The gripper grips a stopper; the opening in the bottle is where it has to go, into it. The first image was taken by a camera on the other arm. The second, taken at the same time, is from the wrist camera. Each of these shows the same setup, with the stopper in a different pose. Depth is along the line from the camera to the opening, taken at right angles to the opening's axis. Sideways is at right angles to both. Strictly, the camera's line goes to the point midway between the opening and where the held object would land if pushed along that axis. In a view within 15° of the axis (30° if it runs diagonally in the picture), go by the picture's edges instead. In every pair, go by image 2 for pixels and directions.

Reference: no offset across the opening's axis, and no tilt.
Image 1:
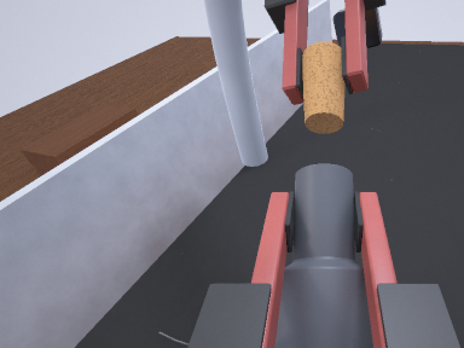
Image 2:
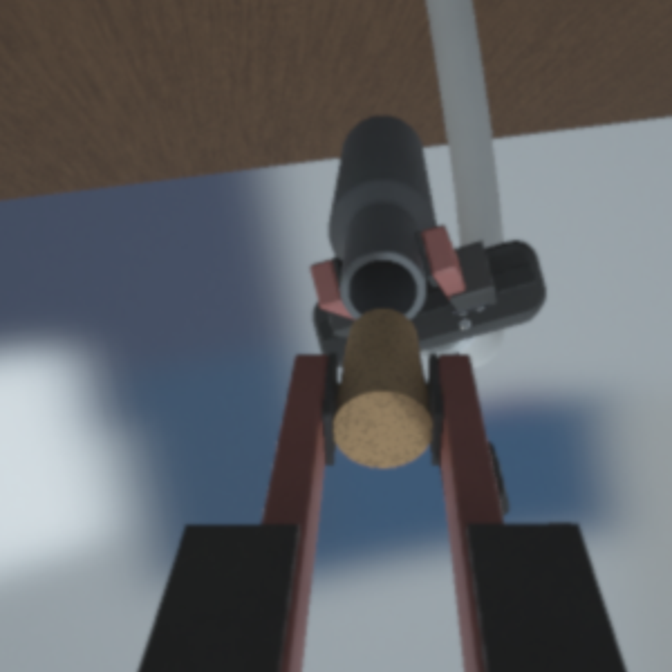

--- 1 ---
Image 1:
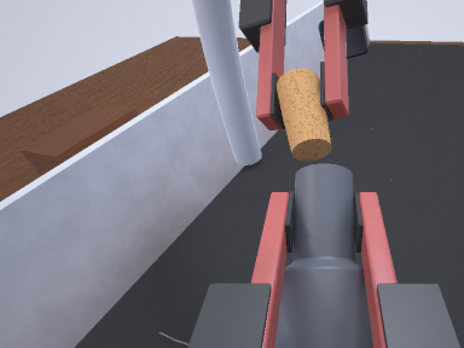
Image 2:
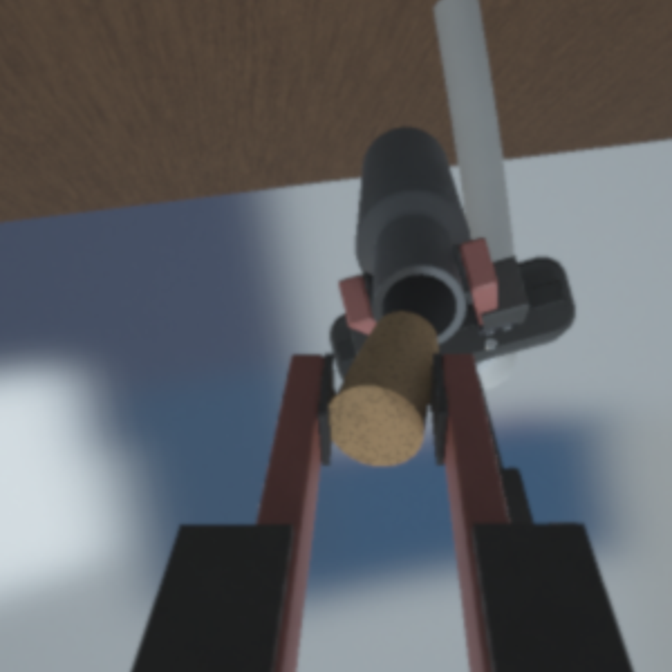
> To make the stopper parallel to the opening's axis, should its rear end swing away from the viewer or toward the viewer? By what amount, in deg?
2° away
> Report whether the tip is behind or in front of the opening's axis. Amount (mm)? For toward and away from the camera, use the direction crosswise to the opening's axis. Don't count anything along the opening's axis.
3.8 mm behind

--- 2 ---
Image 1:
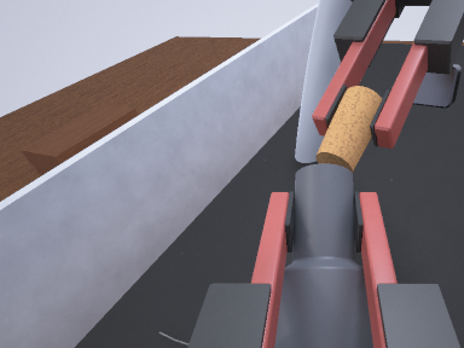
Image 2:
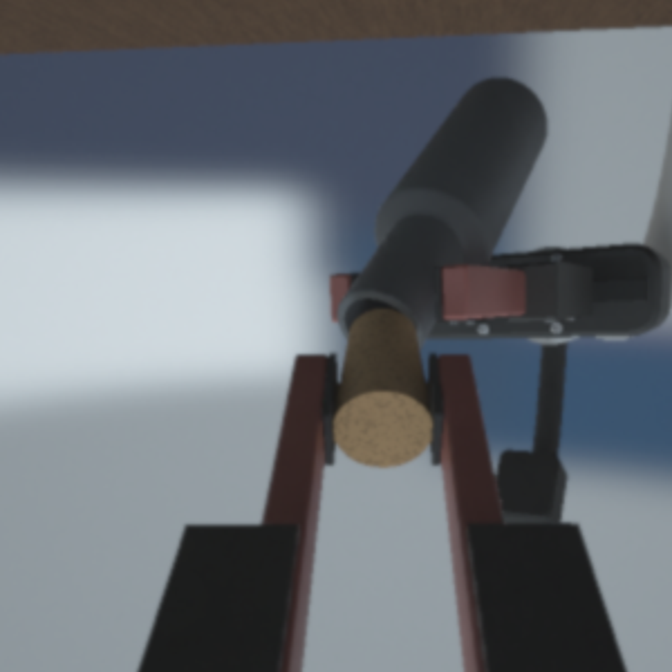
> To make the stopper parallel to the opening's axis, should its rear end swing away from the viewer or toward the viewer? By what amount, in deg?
19° away
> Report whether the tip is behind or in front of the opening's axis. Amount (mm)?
4.1 mm in front

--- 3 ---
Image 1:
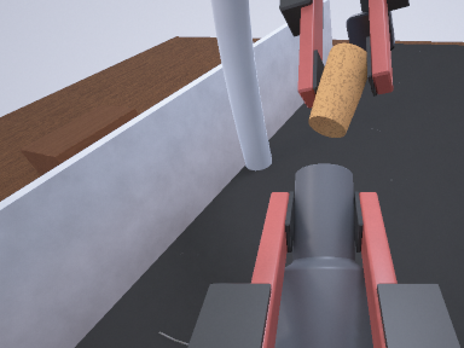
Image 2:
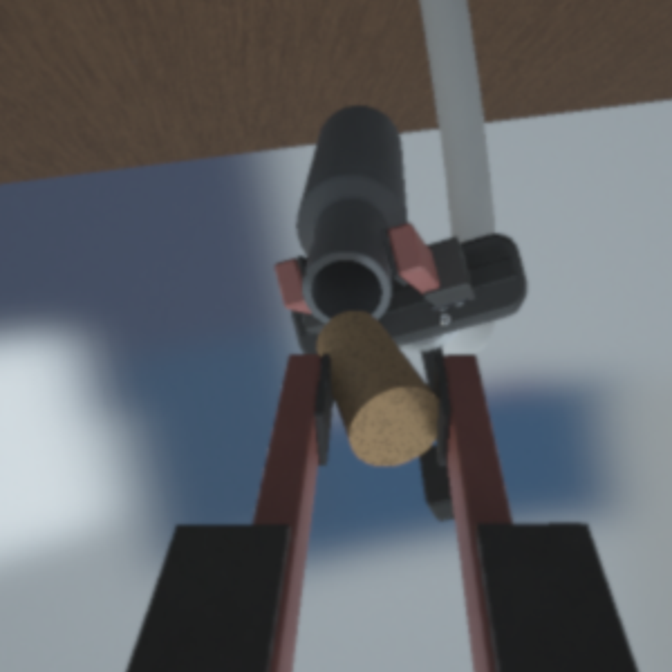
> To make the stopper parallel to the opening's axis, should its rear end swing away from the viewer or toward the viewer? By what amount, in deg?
4° away
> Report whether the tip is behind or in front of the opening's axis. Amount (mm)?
1.5 mm behind

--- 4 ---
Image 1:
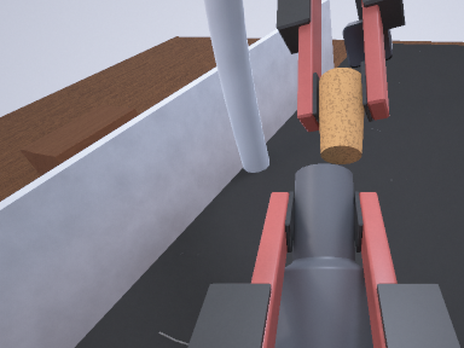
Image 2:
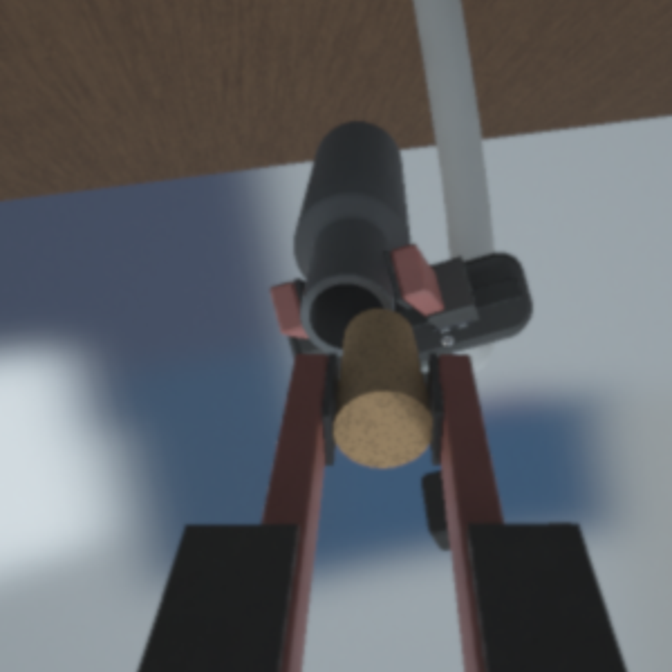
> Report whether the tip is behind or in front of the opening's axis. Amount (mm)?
1.5 mm behind
